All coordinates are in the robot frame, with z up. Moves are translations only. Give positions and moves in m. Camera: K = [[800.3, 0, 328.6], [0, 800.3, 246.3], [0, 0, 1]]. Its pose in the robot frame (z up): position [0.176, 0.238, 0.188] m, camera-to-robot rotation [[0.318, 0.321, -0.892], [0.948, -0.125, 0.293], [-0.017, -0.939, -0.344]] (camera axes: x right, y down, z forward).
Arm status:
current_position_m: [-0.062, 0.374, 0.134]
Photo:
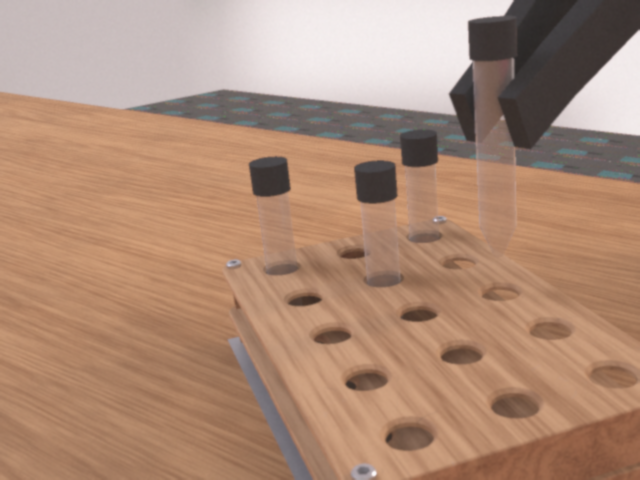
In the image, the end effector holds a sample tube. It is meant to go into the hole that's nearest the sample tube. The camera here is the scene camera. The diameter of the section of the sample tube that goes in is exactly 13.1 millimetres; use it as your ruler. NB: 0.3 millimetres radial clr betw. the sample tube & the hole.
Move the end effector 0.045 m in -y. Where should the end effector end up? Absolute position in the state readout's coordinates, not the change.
[-0.062, 0.329, 0.134]
